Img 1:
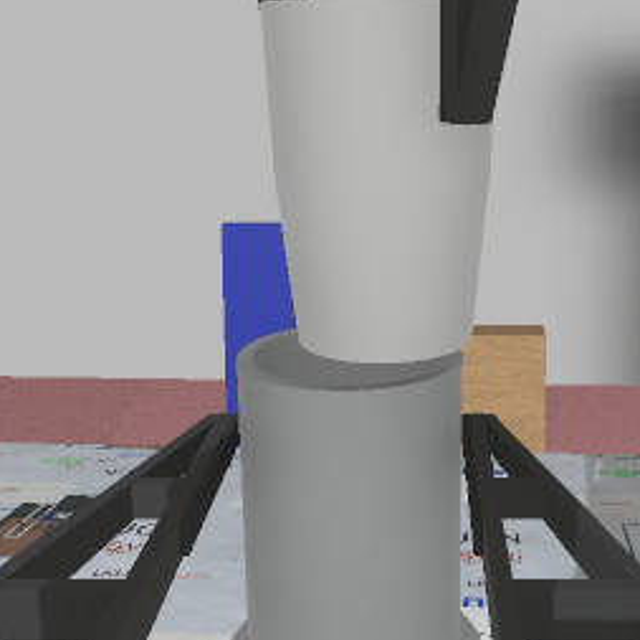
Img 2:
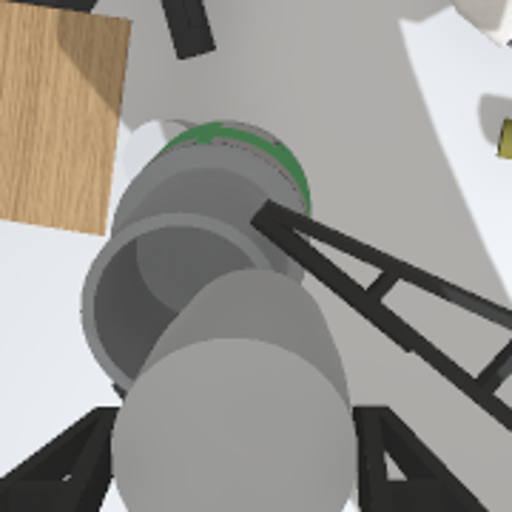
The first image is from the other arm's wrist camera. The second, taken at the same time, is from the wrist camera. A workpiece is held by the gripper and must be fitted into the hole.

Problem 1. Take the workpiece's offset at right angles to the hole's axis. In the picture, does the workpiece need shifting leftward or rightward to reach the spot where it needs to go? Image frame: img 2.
It needs shifting leftward.

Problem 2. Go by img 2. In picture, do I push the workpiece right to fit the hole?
No
